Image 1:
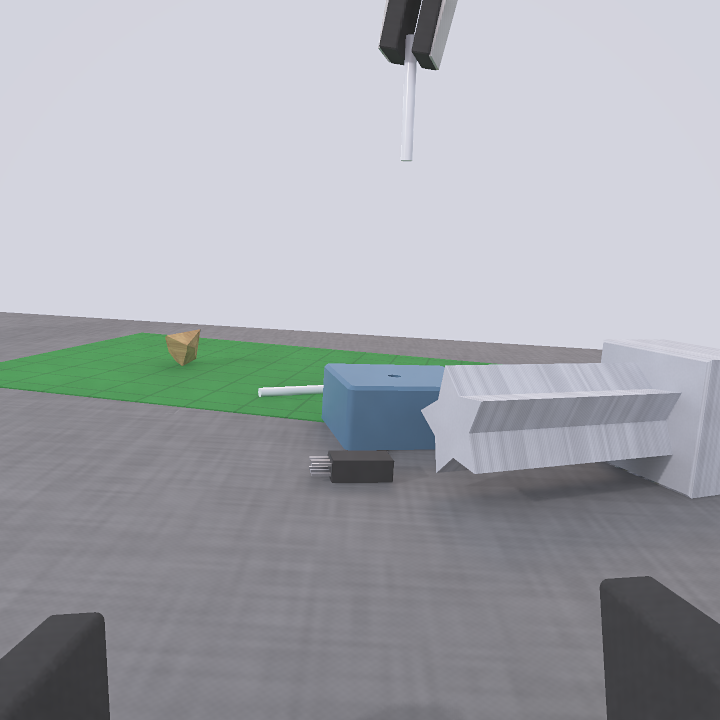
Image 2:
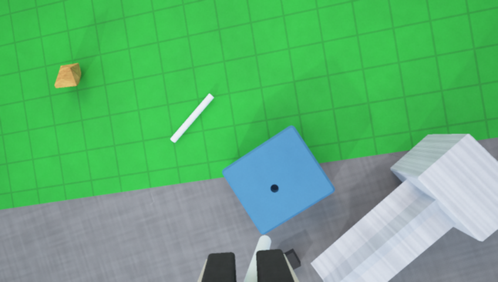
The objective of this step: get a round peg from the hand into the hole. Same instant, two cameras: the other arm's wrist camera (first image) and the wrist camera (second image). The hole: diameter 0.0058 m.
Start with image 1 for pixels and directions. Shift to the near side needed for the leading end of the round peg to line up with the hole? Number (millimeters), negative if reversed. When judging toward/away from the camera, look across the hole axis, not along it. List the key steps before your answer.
Leading end at (406, 160), hole at (394, 376)
Gap along the axis ≈ 89.9 mm
Pushed straight in, it lands at (391, 378)
Its miss has a component of 2.4 px to the near side
Scale that way ≈ 0.42 px/mm
Offset = 2.4 / 0.42 = 5.7 mm
Final answer: -5.7

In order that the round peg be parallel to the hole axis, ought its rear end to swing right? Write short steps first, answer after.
Leading end at (406, 160)
30 mm back along its center line: (409, 82)
If it were straight, that would be at (412, 82)
The difference has a component of 2.2 px left
At about 2.52 px/mm, that's 2.2 / 2.52 = 0.9 mm
Its rear end leans asin(0.9 / 30) = 2° that way, so its leading end points right
Final answer: yes

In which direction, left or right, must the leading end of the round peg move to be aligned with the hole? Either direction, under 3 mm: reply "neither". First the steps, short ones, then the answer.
Leading end at (406, 160), hole at (394, 376)
Gap along the axis ≈ 89.9 mm
Pushed straight in, it lands at (391, 378)
Its miss has a component of 3.3 px left
Scale that way ≈ 2.32 px/mm
Offset = 3.3 / 2.32 = 1.4 mm
Final answer: neither
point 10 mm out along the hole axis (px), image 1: (396, 353)
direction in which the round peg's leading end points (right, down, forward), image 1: [-0.03, 0.99, 0.15]
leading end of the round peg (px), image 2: (265, 241)
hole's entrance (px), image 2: (274, 188)
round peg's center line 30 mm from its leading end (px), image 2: (254, 275)
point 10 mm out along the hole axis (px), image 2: (273, 191)
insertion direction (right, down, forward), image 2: [0.13, -0.01, 0.99]
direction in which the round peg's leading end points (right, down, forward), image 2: [0.16, -0.02, 0.99]
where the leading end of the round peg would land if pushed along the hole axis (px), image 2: (274, 197)
